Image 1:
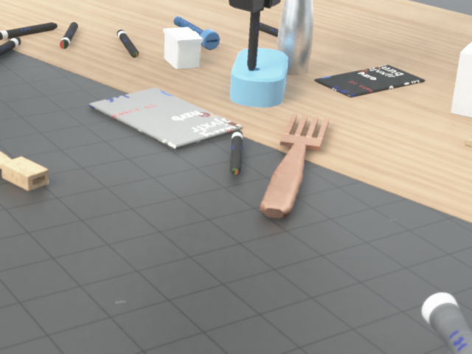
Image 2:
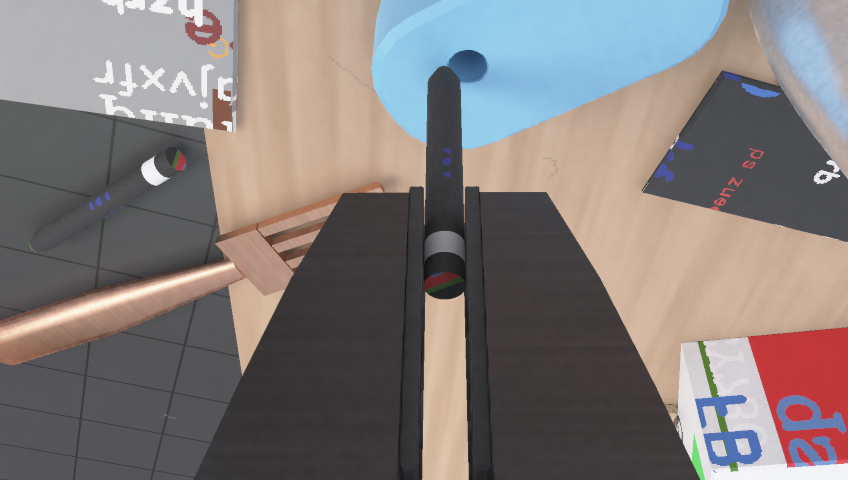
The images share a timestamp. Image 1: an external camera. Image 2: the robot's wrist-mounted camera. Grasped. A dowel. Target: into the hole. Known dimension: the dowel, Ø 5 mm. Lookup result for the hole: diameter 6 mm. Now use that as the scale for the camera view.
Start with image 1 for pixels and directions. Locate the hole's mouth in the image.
[253, 68]
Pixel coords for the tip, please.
[251, 70]
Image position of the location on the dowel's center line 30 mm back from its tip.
[255, 14]
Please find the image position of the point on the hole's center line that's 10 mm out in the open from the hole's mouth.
[255, 50]
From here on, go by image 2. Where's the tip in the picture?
[443, 72]
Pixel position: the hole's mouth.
[467, 67]
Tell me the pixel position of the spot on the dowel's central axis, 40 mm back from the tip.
[444, 268]
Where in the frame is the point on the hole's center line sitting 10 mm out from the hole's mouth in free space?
[469, 107]
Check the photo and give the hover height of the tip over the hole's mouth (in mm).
0.2 mm
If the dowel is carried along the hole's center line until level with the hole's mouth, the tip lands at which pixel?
[443, 72]
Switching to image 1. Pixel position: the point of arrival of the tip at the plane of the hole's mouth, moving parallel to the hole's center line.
[251, 70]
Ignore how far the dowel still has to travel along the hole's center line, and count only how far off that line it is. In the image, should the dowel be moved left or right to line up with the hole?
Right
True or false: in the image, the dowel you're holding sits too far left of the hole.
True
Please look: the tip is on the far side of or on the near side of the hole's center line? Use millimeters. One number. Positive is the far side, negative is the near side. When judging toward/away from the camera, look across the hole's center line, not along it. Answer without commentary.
-3.5
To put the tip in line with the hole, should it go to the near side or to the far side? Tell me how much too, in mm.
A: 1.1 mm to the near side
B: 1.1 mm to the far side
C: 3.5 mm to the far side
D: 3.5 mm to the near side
C
